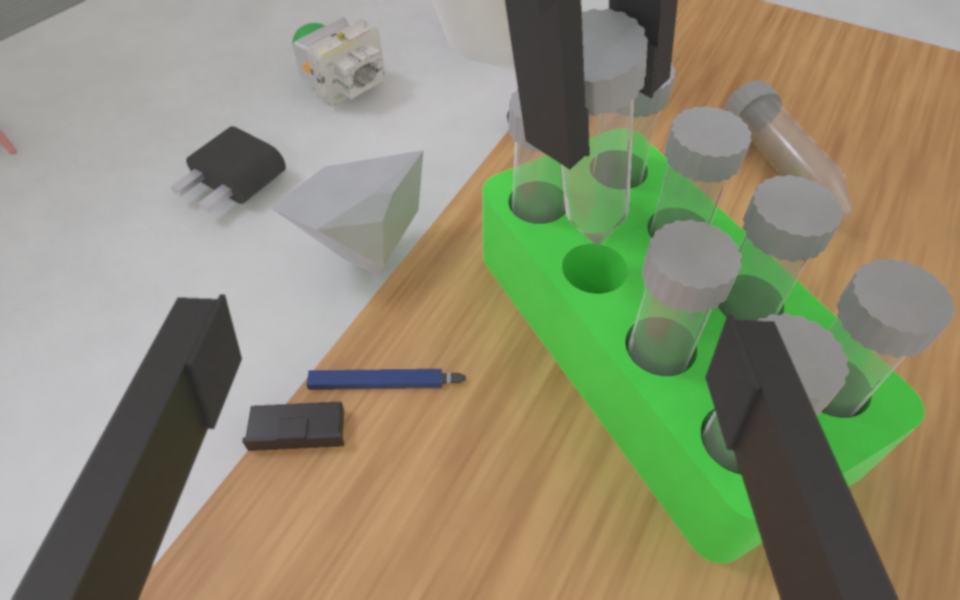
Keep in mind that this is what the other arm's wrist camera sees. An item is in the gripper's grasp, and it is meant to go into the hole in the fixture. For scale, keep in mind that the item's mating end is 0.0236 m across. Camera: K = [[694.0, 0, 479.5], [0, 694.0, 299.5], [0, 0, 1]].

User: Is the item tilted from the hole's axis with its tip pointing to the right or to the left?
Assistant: right

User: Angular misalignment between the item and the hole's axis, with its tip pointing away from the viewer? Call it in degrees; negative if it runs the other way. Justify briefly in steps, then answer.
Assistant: Tip at (597, 238)
50 mm back along its center line: (595, 156)
If it were straight, that would be at (616, 140)
The difference has a component of 16.4 px toward the viewer
At about 1.92 px/mm, that's 16.4 / 1.92 = 8.5 mm
Its rear end leans asin(8.5 / 50) = 10° that way, so its tip points away from the viewer
Final answer: 10

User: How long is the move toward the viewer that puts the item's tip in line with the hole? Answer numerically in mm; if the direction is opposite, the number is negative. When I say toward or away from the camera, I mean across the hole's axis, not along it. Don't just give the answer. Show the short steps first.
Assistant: Tip at (597, 238), hole at (594, 268)
Gap along the axis ≈ 16.3 mm
Pushed straight in, it lands at (592, 264)
Its miss has a component of 3.2 px away from the viewer
Scale that way ≈ 1.81 px/mm
Offset = 3.2 / 1.81 = 1.8 mm
Final answer: 1.8
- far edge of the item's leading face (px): (598, 232)
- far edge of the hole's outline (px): (599, 244)
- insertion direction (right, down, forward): [0.00, 0.60, 0.80]
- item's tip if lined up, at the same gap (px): (599, 242)
